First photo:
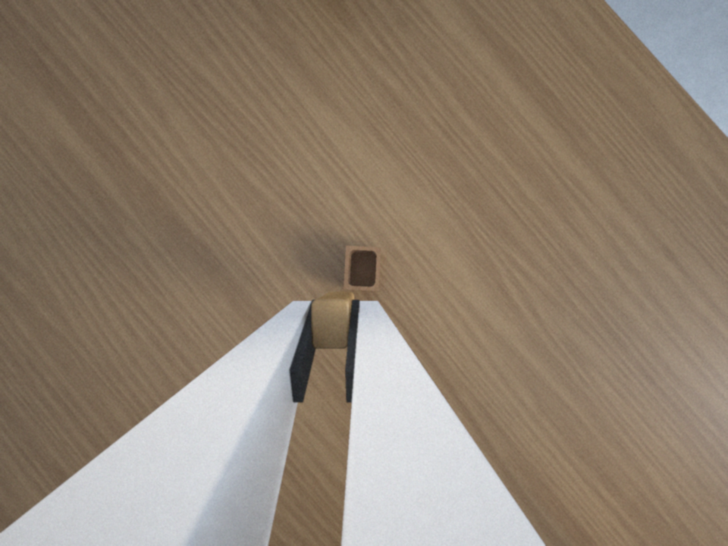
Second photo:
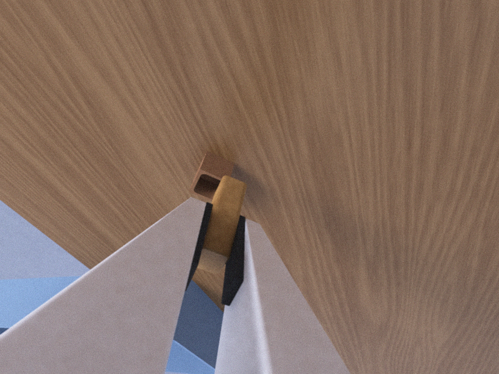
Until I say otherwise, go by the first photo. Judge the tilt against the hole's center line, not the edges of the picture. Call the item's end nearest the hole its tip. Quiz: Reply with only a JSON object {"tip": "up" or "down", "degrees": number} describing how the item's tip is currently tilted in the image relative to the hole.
{"tip": "up", "degrees": 2}

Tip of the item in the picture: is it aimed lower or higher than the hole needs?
higher

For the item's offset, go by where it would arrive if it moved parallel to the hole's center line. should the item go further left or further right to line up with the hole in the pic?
further right

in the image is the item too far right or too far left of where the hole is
too far left

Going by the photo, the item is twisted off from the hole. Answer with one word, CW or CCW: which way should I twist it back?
CW

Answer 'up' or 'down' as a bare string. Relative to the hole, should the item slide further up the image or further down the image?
up
